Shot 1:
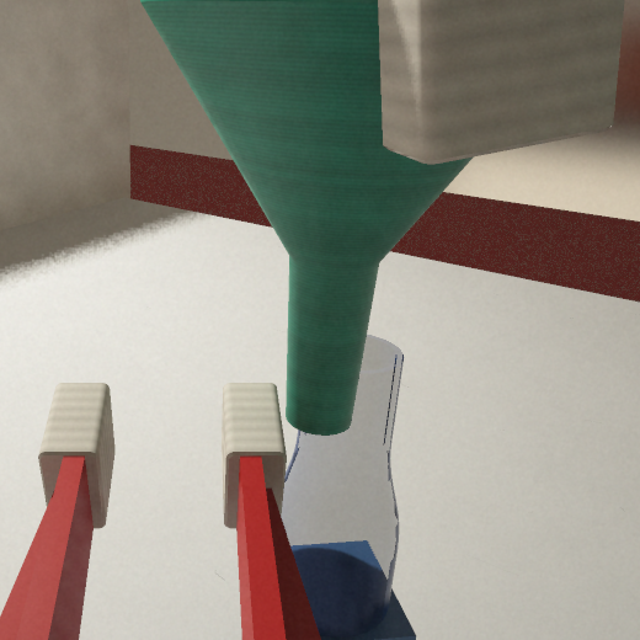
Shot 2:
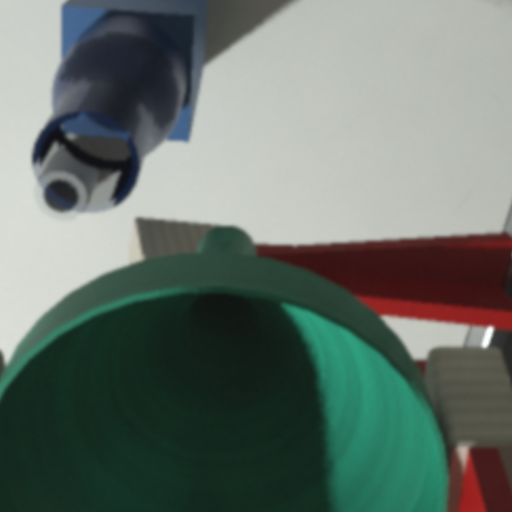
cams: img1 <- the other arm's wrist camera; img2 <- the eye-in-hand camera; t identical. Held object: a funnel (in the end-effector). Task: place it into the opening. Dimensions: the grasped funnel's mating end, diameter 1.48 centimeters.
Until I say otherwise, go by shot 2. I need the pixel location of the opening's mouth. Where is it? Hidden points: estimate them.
(85, 163)

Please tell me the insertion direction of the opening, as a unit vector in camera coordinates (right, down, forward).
[0.00, -0.41, 0.91]

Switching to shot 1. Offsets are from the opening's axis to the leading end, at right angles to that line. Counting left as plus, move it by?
-5.6 mm

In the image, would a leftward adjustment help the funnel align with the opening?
No

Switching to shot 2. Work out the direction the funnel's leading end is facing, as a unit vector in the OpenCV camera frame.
[0.00, -0.41, 0.91]

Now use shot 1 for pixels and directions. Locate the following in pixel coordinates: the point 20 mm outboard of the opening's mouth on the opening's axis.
(363, 266)

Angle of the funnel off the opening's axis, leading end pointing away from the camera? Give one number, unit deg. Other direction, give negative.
0

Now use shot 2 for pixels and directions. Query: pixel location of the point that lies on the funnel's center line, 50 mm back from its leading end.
(218, 381)

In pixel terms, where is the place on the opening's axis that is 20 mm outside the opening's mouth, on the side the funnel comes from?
(68, 200)

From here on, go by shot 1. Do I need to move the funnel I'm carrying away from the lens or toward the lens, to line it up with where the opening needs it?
I need to move it away from the lens.

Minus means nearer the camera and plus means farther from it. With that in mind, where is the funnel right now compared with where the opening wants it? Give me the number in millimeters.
-33.3 mm

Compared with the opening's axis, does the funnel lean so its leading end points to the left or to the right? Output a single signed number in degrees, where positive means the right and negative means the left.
0

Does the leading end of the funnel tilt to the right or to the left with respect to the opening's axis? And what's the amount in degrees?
0°

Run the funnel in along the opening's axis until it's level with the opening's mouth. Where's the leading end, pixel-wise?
(317, 423)

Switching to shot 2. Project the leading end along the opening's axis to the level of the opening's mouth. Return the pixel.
(227, 249)

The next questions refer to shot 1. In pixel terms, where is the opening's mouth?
(353, 351)

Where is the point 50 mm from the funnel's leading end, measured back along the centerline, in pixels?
(345, 138)

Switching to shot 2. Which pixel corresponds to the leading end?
(227, 251)

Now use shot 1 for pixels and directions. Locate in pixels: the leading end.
(318, 418)

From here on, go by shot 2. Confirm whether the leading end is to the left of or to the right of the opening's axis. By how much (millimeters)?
Right, 31.9 mm

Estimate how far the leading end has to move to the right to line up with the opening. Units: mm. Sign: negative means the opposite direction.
-31.9
